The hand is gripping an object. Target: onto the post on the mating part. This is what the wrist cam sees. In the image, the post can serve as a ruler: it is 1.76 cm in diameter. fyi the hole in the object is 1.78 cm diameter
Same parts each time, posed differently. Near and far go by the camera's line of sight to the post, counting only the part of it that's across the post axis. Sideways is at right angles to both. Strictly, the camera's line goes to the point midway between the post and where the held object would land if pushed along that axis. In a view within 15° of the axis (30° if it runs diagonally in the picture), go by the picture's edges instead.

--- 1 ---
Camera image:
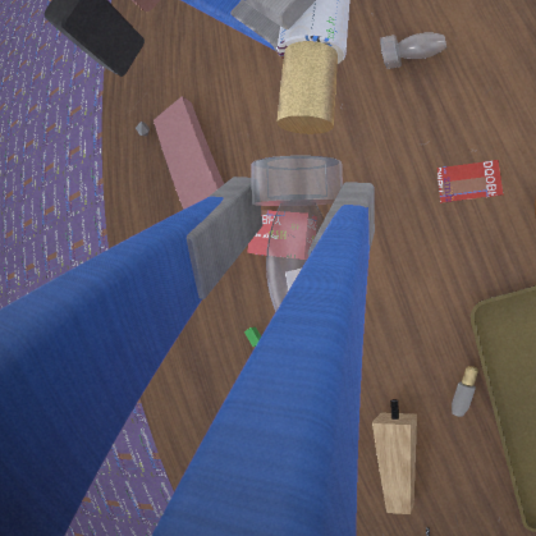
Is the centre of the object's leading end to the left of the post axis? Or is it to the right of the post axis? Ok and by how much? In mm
2.0 mm left

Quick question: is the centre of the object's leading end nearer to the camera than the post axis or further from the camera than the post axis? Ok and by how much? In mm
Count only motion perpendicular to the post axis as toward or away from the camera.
0.1 mm nearer

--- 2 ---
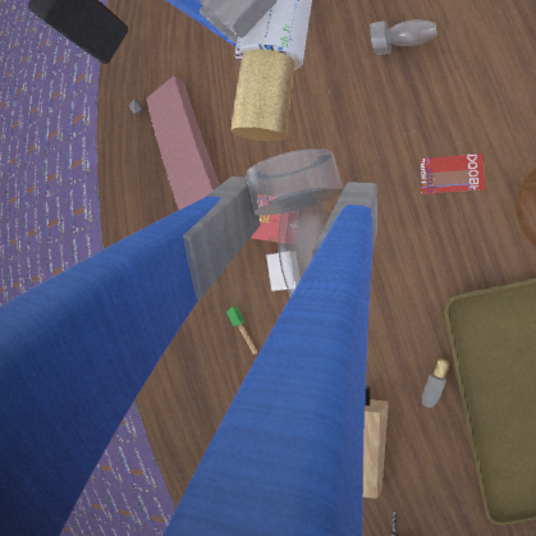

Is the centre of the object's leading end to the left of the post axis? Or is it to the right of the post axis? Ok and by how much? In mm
10.4 mm right

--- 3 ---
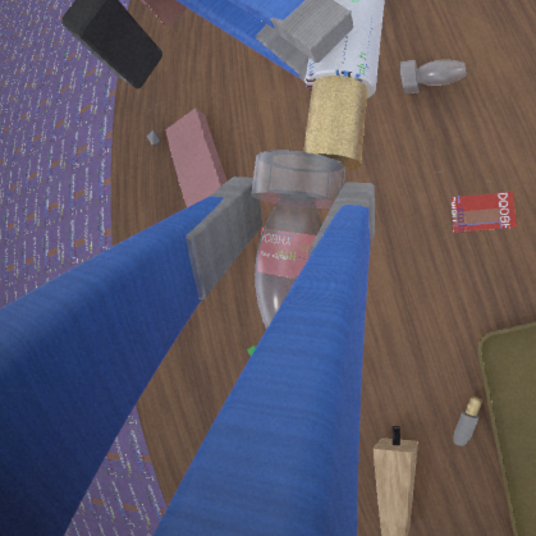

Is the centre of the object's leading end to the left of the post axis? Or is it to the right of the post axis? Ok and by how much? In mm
9.3 mm left
